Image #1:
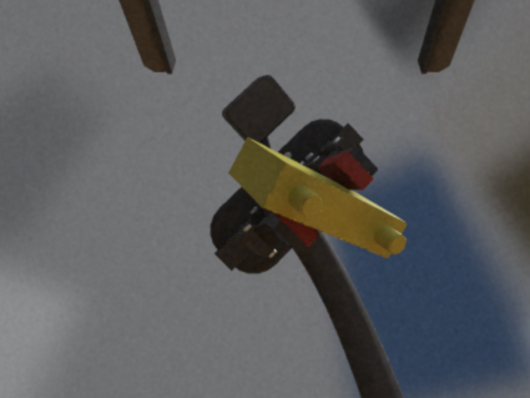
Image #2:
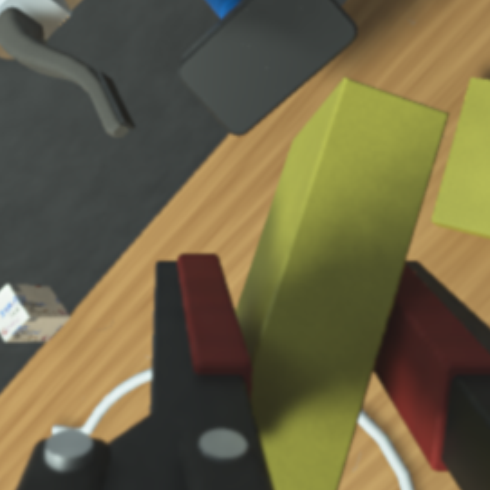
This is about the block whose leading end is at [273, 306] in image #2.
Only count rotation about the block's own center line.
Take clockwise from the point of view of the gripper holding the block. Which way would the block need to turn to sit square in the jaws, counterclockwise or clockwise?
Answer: counterclockwise
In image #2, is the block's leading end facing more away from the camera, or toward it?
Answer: away
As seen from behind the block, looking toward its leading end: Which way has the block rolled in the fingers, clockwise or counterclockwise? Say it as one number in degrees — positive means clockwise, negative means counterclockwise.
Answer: +20
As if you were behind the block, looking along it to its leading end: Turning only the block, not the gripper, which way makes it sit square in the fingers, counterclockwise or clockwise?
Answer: counterclockwise
